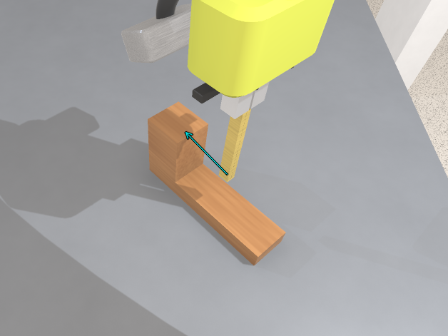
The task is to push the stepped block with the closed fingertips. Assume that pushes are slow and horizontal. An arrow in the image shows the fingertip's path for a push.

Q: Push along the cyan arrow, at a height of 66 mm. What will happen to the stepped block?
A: It slides along with almost no turn.
